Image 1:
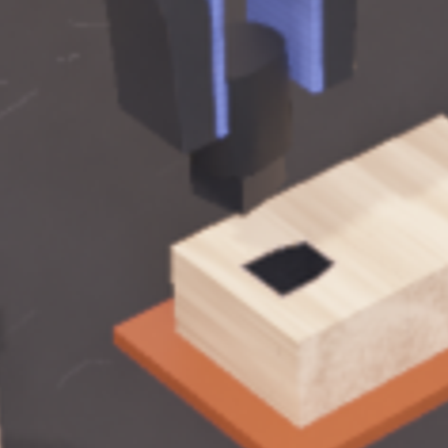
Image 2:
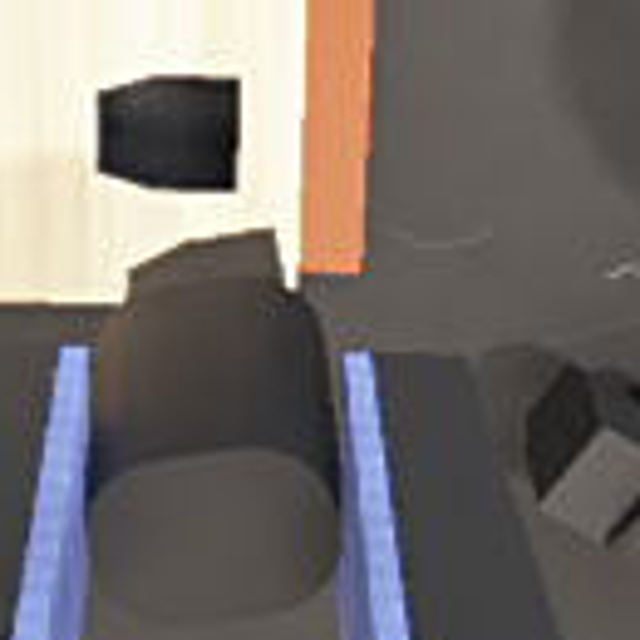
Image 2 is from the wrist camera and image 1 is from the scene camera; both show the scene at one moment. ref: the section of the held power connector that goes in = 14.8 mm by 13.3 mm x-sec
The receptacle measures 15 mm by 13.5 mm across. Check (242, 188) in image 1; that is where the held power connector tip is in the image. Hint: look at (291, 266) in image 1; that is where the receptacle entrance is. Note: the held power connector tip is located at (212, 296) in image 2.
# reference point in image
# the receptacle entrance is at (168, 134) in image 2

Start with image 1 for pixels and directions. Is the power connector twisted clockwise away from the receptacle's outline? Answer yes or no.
No

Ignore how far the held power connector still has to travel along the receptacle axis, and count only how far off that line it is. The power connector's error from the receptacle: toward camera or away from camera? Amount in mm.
Away from camera, 4 mm.

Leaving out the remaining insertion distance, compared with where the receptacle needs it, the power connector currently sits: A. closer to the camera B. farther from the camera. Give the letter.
B

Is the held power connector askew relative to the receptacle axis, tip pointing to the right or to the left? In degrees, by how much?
Right, 0.4°
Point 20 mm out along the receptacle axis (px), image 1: (288, 183)
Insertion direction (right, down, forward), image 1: [-0.06, 0.83, 0.56]
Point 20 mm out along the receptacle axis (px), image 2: (160, 238)
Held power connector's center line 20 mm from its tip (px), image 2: (212, 433)
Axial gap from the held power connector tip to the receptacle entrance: 17 mm
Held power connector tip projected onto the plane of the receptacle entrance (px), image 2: (214, 205)
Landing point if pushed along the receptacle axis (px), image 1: (245, 257)
